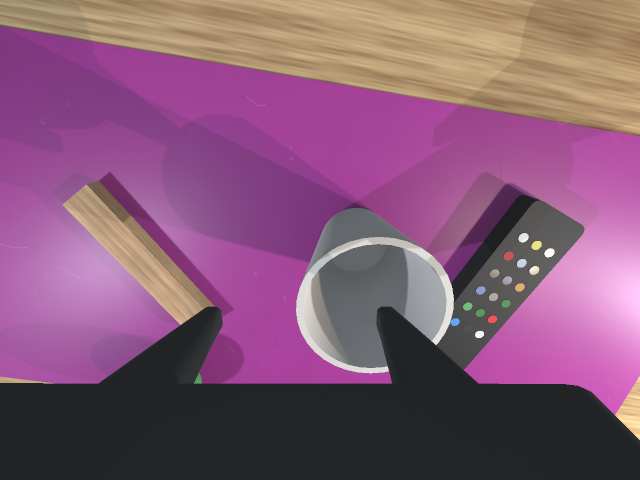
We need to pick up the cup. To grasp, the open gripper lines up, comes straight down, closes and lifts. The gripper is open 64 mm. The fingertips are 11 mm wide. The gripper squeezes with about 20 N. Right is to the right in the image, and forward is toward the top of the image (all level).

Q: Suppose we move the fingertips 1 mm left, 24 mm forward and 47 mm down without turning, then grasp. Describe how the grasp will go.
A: A finger hits the cup on the way in.

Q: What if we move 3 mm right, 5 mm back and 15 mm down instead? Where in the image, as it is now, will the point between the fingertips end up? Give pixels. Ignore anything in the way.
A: (309, 307)

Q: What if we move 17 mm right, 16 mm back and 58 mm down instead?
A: (334, 285)
